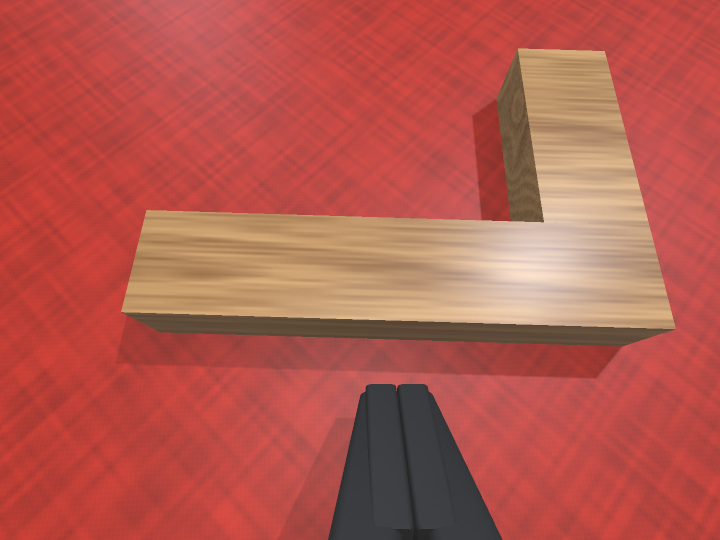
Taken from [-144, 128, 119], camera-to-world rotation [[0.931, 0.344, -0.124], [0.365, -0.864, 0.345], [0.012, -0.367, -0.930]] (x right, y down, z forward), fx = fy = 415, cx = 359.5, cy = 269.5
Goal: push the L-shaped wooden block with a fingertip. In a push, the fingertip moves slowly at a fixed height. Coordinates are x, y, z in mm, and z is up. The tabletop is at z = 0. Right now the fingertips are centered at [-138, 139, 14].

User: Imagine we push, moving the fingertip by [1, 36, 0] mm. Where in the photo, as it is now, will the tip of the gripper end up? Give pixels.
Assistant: [444, 271]

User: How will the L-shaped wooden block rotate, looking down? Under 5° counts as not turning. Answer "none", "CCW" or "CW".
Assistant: none
